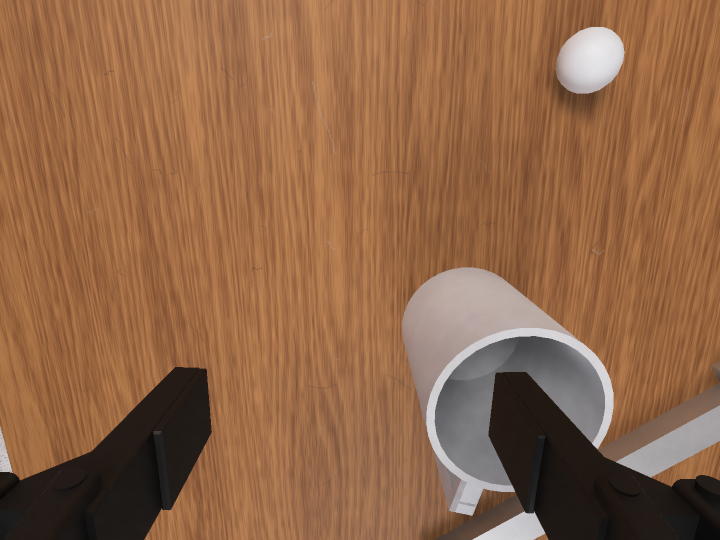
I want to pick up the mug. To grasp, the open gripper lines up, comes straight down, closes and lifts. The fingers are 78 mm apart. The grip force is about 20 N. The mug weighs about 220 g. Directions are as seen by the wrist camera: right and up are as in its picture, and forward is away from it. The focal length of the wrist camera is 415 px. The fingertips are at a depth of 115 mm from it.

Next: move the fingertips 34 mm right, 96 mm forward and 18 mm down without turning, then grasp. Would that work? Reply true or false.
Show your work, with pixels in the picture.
Open fingertips: (344, 376) and (498, 378)
Their height above the table: 55 mm
Way in: clear.
The fingers overlap it by 39 mm from their tips.
Width at the pads: 6 mm
Once gripped, the pads press on it about 10° from head-on.
Weight: about 220 g
Center of mass: (478, 365), 35 mm horizontally from the middle of where it's gripped
The pads can hold that.
Answer: true

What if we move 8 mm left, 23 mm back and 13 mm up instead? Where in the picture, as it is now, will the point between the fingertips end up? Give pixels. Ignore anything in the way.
(310, 378)

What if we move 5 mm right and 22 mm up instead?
(368, 324)

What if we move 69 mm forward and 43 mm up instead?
(354, 256)

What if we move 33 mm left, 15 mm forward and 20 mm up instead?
(246, 322)
